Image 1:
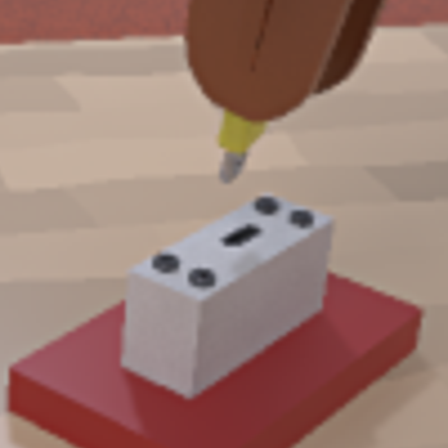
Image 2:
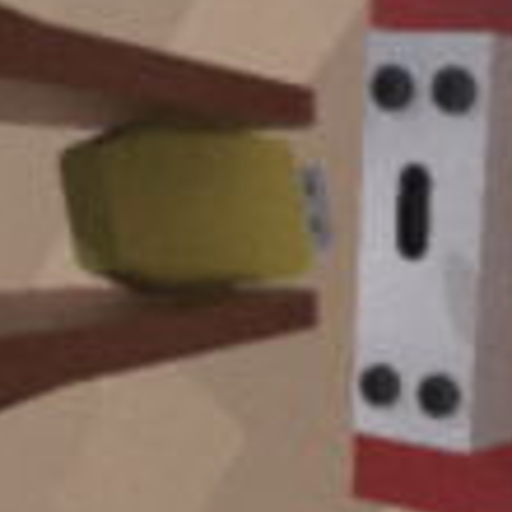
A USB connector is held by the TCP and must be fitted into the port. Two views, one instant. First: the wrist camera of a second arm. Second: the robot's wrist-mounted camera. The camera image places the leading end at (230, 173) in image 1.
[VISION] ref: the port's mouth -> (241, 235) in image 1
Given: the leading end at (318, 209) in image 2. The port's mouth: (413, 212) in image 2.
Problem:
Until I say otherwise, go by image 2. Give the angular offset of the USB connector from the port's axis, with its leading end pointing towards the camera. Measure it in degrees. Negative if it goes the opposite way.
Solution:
-9
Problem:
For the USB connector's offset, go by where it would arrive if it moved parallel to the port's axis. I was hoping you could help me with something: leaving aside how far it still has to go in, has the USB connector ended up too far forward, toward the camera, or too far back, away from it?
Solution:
back
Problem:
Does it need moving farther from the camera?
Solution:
No.
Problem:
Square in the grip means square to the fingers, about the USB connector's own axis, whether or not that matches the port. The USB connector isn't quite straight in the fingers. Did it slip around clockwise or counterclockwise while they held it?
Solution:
It slipped around counterclockwise, 10 degrees.
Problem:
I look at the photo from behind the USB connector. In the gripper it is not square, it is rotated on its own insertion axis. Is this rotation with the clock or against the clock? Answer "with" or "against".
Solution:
against
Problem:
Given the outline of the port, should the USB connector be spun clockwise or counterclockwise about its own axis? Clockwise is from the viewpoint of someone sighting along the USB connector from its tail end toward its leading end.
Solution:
Clockwise
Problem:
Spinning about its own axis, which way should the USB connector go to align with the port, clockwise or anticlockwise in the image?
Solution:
It should go clockwise.
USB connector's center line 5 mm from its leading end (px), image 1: (237, 148)
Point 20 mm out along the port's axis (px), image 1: (253, 129)
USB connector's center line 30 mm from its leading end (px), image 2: (121, 208)
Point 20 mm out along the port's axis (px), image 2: (285, 215)
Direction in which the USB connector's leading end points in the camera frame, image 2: [0.37, -0.14, 0.92]
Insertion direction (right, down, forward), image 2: [0.51, -0.14, 0.85]
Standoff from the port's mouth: 11 mm
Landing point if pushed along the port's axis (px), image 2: (384, 208)
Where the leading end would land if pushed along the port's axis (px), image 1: (224, 228)
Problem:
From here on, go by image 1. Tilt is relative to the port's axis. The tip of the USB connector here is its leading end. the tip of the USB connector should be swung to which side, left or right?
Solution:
right
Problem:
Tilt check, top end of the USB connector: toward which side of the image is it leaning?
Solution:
Right
